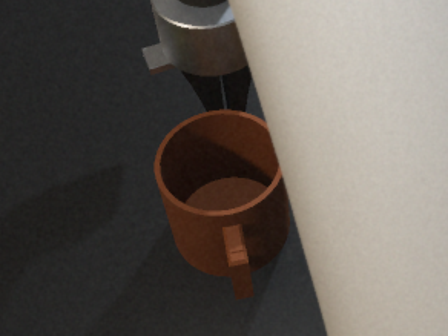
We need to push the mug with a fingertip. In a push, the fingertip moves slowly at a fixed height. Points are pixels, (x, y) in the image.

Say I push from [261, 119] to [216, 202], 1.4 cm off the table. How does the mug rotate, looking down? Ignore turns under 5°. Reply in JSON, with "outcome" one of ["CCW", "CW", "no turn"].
{"outcome": "CCW"}
